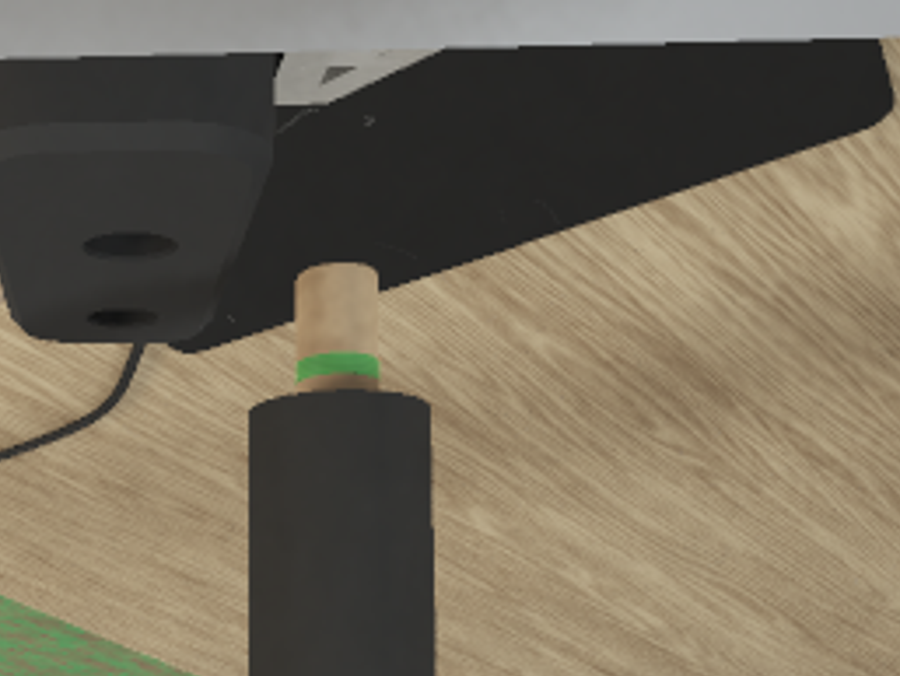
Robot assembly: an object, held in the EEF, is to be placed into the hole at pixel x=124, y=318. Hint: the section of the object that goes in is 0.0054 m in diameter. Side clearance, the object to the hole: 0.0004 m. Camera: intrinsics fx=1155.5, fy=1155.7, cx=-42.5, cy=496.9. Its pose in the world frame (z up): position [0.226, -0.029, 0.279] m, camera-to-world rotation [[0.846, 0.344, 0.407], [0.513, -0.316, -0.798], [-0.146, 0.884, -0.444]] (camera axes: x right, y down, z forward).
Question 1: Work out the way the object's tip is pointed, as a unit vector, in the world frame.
[-0.24, 0.21, -0.95]

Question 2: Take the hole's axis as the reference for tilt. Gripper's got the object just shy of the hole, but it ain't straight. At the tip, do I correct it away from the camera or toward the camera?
Toward

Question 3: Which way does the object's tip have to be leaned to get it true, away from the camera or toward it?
Toward

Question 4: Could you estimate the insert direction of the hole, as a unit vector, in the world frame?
[-0.28, 0.27, -0.92]

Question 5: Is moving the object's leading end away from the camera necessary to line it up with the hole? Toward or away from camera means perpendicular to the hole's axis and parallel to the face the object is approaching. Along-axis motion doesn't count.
Yes

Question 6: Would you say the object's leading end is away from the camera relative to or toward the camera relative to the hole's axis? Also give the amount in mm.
Toward, 19 mm

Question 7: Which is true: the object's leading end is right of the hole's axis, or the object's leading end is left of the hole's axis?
Right

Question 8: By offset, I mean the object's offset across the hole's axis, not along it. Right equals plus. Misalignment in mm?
16 mm

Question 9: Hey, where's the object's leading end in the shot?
(336, 276)

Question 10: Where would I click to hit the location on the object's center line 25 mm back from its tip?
(339, 637)

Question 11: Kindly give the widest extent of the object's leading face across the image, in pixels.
81 px

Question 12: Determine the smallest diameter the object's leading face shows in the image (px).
27 px

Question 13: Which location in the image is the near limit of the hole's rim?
(121, 310)

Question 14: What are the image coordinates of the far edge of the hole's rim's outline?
(127, 326)

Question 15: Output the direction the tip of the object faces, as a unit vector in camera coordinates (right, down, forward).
[0.04, -0.99, 0.16]

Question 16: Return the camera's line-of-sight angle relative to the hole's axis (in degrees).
76 deg

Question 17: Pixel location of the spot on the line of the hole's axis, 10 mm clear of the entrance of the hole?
(121, 430)

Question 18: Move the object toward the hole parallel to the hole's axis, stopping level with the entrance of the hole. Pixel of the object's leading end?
(336, 249)
